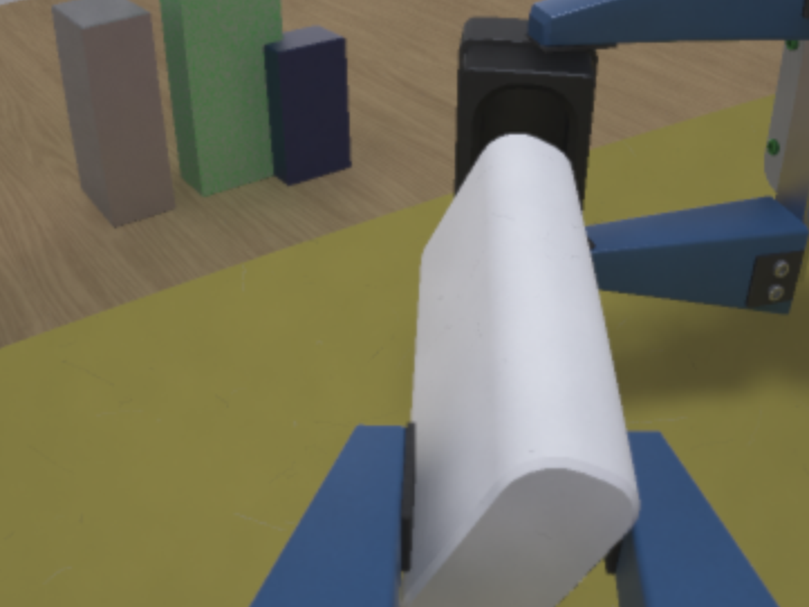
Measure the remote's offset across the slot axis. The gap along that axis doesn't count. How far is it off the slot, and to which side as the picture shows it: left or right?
5.4 mm to the left
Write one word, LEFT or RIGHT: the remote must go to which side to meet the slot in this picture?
RIGHT
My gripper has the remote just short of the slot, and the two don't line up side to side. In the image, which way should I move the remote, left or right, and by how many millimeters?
Right, 5.4 mm
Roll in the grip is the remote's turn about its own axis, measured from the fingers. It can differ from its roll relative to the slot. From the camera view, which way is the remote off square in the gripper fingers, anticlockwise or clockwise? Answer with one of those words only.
clockwise
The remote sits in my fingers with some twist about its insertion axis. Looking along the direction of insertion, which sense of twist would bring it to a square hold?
Counterclockwise
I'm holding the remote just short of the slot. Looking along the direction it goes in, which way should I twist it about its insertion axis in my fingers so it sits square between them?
Counterclockwise
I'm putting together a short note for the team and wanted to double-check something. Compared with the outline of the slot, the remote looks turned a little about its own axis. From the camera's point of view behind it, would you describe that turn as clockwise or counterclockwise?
Clockwise
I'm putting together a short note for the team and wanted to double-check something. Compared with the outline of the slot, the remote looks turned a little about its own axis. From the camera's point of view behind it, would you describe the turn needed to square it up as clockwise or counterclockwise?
Counterclockwise
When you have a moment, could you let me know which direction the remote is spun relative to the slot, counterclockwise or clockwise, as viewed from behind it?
Clockwise
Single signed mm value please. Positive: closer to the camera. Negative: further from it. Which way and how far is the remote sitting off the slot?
4.3
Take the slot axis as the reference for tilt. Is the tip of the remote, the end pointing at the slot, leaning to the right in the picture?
No
